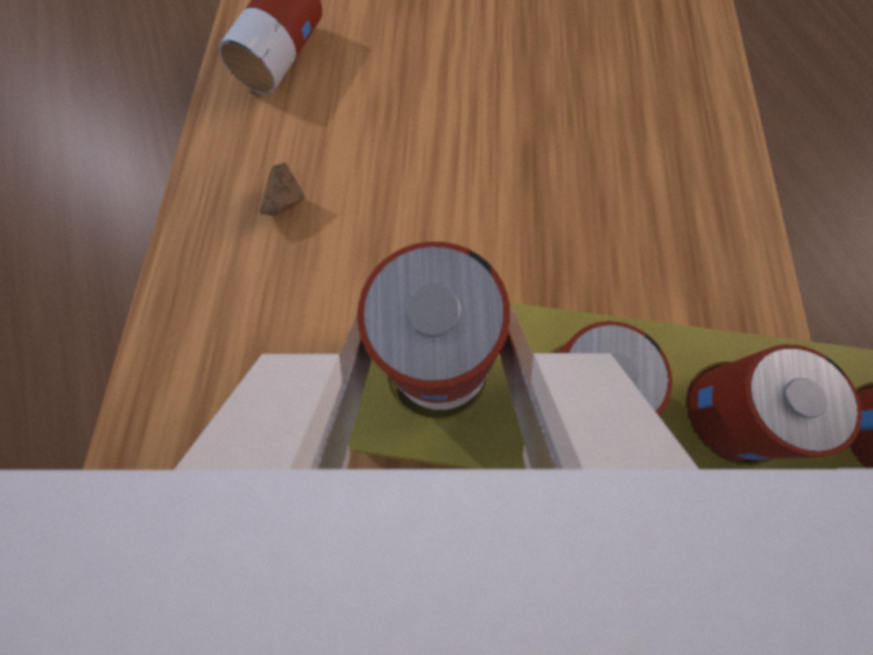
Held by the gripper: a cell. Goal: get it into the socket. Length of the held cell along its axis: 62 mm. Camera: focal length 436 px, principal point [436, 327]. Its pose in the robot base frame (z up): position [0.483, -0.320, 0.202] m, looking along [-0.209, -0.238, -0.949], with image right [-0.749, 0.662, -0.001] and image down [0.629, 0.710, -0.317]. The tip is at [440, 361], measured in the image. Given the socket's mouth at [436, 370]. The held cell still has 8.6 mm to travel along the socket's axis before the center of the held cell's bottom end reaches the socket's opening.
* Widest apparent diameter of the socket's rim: 94 px
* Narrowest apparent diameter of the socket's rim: 92 px
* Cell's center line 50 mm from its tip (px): [435, 324]
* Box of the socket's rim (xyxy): [389, 325, 484, 417]
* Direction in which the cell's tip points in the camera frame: [0.03, 0.25, 0.97]
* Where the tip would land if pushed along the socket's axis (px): [440, 367]
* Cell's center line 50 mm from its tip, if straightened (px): [442, 311]
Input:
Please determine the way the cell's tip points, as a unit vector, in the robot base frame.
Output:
[-0.07, -0.03, -1.00]
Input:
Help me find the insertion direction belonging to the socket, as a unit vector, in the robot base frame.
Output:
[0.00, 0.00, -1.00]
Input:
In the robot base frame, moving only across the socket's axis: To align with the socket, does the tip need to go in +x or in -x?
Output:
+x
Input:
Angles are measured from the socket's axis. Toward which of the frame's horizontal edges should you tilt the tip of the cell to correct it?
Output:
Toward the bottom edge
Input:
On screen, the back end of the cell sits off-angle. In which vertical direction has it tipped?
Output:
Down
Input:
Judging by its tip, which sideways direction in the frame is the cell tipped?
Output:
Right
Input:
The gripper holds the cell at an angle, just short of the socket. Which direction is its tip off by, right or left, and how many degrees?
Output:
Right, 2 degrees
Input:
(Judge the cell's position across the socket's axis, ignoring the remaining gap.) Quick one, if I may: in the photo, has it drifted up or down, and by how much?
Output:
Up, 1 mm
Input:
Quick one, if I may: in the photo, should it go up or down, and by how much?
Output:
Down, 1 mm
